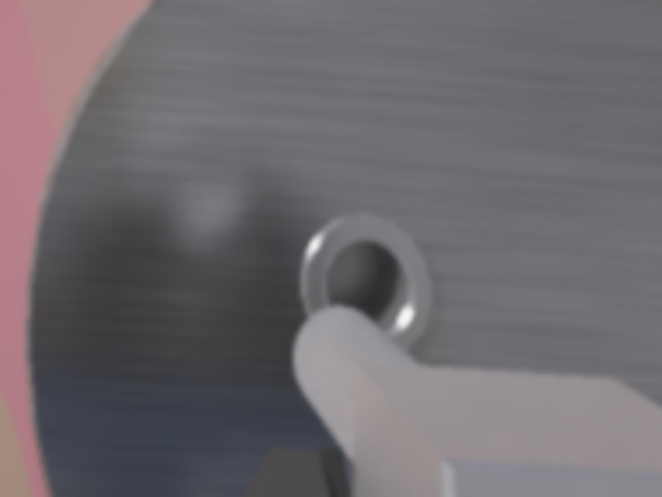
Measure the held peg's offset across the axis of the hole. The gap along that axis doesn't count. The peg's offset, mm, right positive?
-13.2 mm
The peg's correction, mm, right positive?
13.2 mm
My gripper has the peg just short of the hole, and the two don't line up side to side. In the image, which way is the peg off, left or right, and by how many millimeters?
Left, 13.2 mm
